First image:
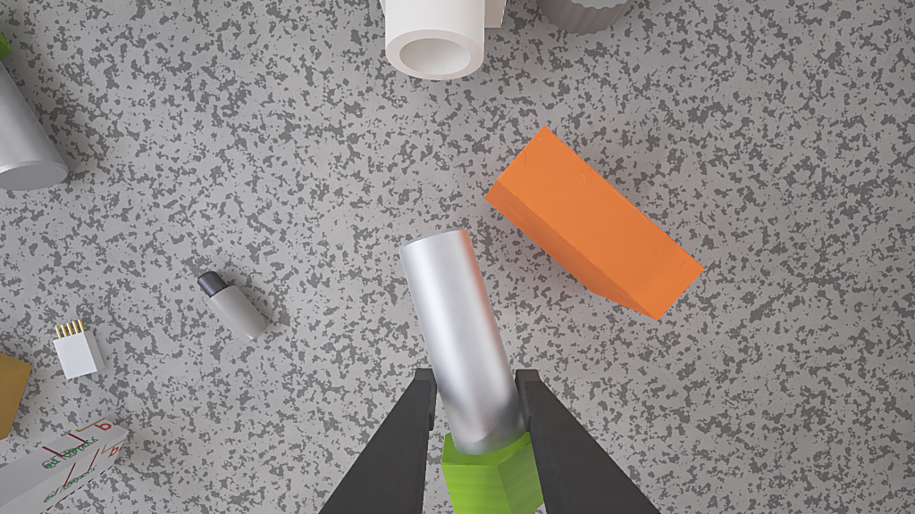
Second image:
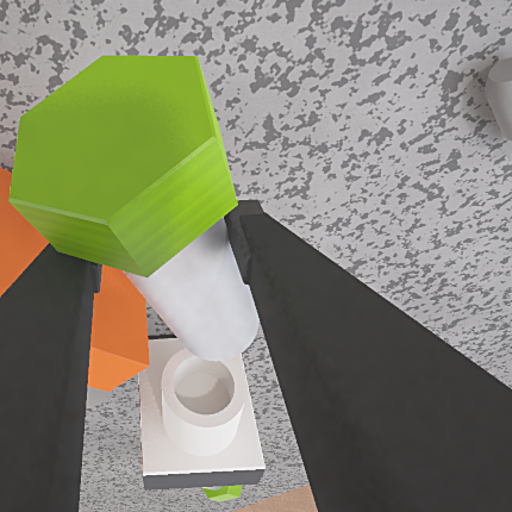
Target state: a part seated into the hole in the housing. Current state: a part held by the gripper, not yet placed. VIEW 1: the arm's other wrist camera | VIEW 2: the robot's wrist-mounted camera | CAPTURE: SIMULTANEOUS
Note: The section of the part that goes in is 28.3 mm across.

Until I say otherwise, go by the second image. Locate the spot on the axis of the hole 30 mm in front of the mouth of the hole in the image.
(207, 352)
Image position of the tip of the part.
(217, 320)
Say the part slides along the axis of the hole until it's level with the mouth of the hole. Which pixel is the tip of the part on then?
(206, 406)
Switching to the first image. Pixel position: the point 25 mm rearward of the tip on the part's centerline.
(451, 299)
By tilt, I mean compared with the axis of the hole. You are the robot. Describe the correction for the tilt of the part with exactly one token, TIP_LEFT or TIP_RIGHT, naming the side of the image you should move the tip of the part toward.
TIP_RIGHT
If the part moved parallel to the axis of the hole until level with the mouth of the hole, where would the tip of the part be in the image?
(434, 43)
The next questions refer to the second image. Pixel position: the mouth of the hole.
(203, 383)
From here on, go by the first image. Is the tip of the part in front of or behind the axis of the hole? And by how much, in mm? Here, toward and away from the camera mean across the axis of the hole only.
10.6 mm in front
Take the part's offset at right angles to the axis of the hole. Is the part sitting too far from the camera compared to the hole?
No
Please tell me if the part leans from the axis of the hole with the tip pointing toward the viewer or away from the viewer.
away
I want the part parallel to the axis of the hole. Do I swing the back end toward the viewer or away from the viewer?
away
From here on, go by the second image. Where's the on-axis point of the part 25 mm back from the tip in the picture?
(199, 290)
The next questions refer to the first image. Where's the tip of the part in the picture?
(432, 237)
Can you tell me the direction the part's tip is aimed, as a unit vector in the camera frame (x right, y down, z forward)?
[-0.29, -0.95, 0.07]
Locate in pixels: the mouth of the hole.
(435, 58)
